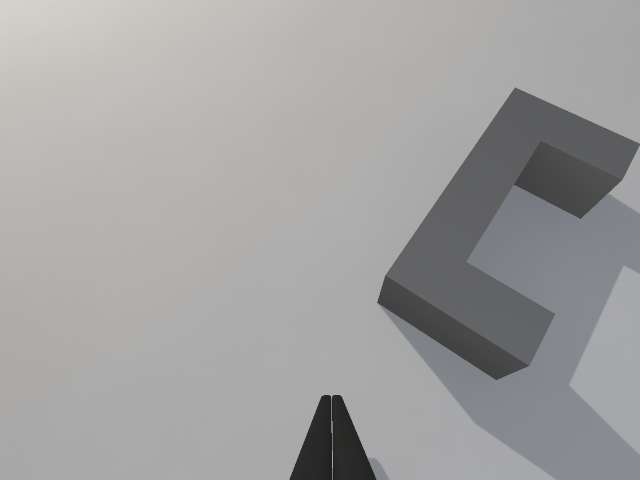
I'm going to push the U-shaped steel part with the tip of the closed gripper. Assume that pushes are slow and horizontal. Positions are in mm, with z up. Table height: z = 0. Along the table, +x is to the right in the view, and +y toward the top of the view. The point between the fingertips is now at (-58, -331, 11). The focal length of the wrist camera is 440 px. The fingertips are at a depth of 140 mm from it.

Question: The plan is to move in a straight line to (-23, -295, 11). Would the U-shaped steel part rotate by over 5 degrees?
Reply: No.
